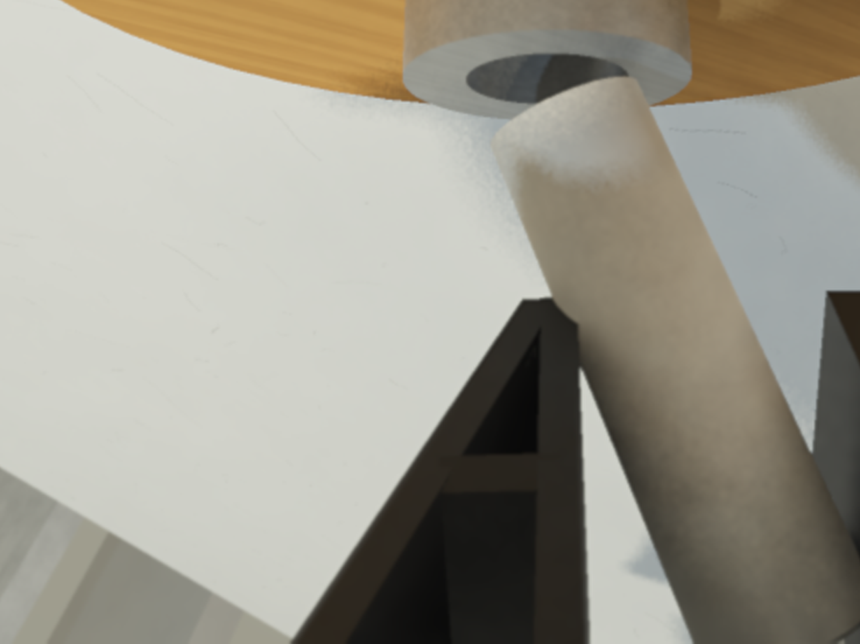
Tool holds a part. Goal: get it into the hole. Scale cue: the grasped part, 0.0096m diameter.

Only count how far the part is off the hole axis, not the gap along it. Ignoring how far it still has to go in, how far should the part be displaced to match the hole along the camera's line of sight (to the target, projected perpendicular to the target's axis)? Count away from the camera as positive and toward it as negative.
+2.0 mm
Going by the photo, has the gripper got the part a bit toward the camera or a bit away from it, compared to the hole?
A bit toward the camera, 2.0 mm.
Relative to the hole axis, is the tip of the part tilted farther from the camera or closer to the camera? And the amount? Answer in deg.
Closer, 0.5 deg
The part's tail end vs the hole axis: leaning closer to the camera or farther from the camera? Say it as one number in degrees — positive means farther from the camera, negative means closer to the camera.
0.5
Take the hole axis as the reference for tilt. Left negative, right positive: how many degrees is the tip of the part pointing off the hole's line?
-21.9°
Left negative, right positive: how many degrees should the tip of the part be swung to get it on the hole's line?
21.9°
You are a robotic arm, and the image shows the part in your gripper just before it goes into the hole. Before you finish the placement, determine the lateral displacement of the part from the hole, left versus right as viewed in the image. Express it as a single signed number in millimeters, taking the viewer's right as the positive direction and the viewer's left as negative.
+1.0 mm
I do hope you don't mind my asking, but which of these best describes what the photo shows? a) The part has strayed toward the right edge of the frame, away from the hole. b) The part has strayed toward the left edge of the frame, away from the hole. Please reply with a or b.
a
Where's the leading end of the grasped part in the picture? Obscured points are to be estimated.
[564, 115]
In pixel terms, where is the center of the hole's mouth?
[547, 80]
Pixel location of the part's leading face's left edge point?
[490, 145]
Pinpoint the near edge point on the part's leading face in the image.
[565, 91]
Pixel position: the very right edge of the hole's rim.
[628, 78]
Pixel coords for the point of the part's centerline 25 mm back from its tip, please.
[751, 542]
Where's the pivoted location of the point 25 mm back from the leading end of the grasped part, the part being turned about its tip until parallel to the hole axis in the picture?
[574, 586]
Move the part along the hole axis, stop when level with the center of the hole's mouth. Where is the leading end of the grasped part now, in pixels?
[563, 70]
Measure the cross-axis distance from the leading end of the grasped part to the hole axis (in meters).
0.0022 m
